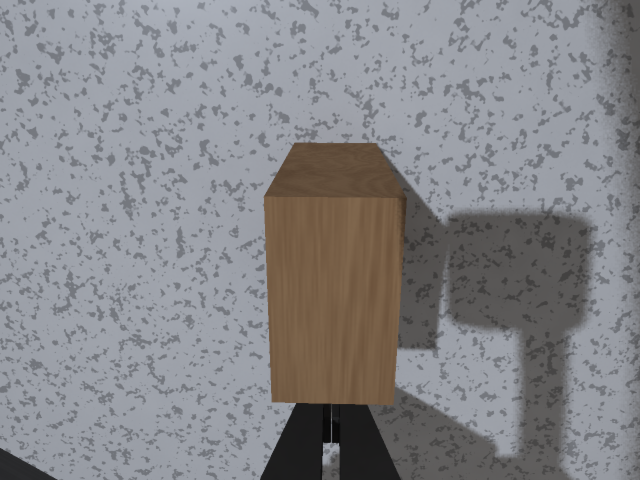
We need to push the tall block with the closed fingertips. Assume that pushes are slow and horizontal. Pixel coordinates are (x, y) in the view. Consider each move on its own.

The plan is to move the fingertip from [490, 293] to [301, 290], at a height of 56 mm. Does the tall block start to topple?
Yes

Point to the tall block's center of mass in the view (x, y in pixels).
[334, 247]

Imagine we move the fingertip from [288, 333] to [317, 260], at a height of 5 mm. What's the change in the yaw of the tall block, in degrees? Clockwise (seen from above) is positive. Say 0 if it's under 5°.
0
